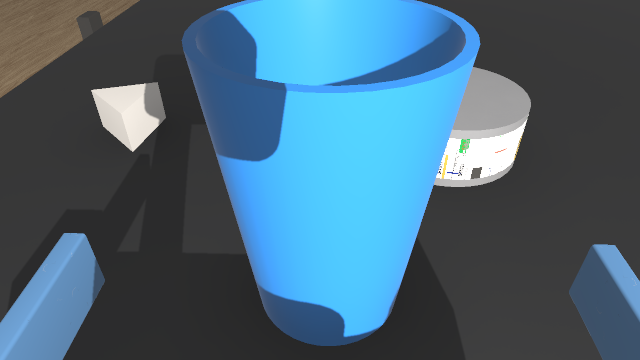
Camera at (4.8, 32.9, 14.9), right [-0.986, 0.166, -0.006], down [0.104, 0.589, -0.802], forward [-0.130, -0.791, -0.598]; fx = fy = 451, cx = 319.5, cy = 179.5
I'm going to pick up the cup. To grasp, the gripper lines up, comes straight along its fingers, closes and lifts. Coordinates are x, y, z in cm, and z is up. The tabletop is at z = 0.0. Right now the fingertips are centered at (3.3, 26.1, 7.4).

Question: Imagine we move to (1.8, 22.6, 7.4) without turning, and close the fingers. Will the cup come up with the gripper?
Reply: No

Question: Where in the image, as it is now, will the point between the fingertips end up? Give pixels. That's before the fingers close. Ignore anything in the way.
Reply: (364, 167)
